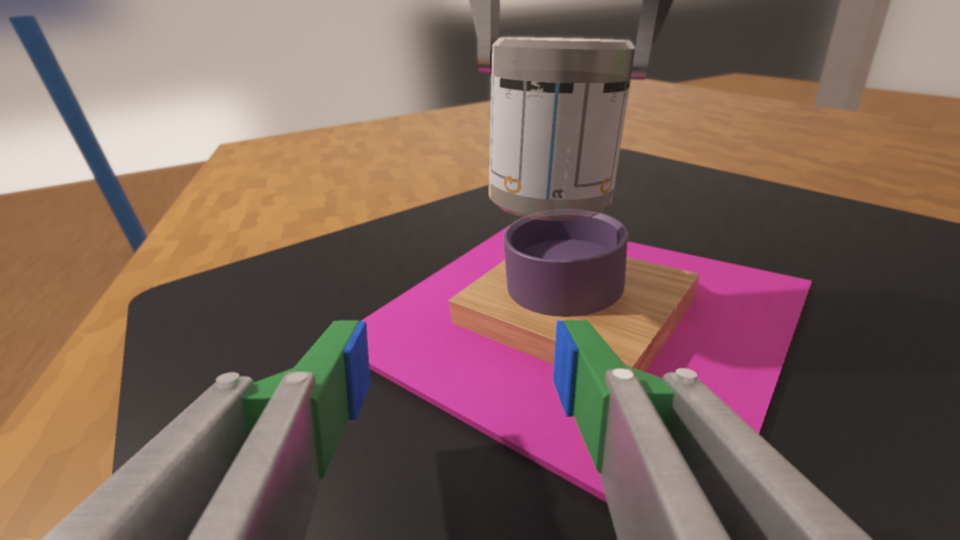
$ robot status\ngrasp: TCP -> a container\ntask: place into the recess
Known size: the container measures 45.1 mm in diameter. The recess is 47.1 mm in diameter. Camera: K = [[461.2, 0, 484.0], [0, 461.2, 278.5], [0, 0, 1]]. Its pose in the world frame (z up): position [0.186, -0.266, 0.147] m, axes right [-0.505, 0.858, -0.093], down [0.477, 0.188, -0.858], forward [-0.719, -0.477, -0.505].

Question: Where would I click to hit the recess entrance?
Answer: x=564, y=232
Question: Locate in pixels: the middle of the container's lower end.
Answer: x=549, y=200
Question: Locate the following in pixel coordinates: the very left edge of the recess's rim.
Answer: x=510, y=233
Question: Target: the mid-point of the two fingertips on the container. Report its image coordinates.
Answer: x=559, y=76
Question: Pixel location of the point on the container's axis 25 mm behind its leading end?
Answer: x=555, y=131
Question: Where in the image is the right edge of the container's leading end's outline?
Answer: x=604, y=204
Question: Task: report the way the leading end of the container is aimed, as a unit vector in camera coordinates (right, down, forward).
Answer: [-0.02, 0.88, 0.48]
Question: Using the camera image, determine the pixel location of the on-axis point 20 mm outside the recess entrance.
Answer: x=563, y=188
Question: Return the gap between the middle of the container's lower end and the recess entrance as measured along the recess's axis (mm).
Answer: 23.0 mm
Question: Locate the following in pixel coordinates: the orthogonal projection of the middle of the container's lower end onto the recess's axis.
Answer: x=563, y=181
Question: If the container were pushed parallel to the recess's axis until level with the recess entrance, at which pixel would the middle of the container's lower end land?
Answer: x=550, y=255
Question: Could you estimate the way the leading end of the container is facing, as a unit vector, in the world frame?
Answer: [0.08, -0.08, -0.99]
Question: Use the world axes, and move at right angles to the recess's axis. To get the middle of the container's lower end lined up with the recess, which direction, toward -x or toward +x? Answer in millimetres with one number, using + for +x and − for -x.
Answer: -21.5
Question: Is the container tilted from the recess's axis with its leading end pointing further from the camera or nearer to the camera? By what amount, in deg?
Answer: nearer, 3°
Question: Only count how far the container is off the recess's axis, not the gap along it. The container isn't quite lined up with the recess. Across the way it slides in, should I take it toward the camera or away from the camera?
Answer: away
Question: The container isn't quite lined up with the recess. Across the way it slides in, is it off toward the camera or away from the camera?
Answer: toward
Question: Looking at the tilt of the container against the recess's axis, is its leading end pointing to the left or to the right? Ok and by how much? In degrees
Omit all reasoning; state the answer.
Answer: left, 6°
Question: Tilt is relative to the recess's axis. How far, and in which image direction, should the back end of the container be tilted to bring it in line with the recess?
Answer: 6° to the left
